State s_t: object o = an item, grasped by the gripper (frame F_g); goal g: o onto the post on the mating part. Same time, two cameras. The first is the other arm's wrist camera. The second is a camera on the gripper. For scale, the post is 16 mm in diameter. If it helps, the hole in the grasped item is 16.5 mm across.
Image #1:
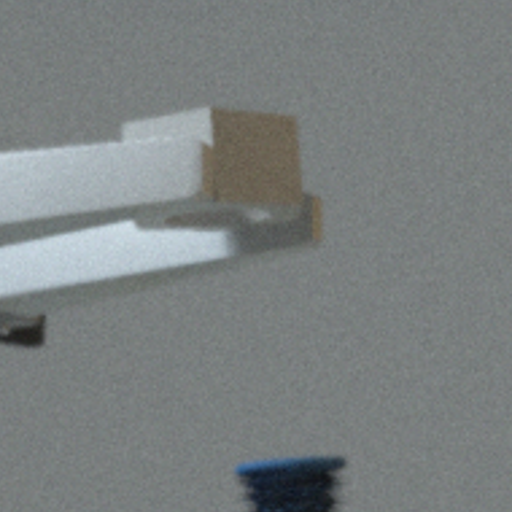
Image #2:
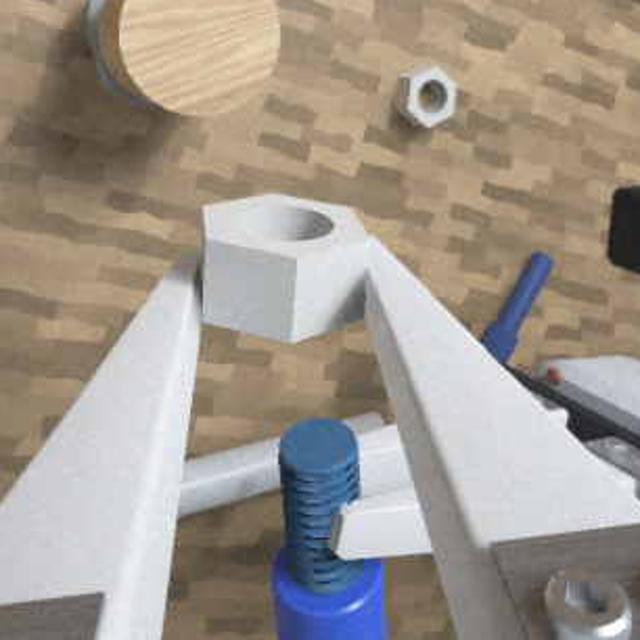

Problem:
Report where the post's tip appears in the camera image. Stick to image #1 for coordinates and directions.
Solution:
(290, 462)
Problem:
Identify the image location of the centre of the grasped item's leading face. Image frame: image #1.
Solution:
(217, 218)
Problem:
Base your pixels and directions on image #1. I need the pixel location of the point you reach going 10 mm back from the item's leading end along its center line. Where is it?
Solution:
(212, 154)
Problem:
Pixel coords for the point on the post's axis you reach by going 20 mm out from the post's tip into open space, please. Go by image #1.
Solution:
(282, 319)
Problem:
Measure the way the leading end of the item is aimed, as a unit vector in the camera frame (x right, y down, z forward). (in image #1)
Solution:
[0.08, 1.00, -0.04]
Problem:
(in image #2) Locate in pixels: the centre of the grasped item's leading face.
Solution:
(278, 300)
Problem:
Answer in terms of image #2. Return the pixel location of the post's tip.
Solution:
(317, 442)
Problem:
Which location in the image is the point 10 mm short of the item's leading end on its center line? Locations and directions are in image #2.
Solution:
(282, 243)
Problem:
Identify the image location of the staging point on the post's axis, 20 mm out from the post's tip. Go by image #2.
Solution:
(311, 351)
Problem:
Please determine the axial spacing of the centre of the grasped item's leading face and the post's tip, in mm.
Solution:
39.2
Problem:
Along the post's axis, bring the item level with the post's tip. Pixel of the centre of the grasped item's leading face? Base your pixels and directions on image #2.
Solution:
(294, 499)
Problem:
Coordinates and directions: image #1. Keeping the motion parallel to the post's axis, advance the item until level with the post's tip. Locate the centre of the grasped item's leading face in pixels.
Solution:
(230, 472)
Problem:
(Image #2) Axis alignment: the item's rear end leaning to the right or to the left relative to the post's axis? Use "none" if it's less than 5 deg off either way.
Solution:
Right
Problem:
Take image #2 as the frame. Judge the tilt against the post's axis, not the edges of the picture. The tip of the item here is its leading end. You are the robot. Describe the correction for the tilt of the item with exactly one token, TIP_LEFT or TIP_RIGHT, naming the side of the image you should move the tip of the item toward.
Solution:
TIP_RIGHT
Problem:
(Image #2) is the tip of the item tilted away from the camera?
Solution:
no
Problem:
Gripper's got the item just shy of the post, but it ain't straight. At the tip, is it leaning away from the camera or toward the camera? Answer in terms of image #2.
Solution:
Toward
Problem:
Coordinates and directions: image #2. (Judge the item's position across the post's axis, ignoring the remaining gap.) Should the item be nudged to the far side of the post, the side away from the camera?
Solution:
Yes
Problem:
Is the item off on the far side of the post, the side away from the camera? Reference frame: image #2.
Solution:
No
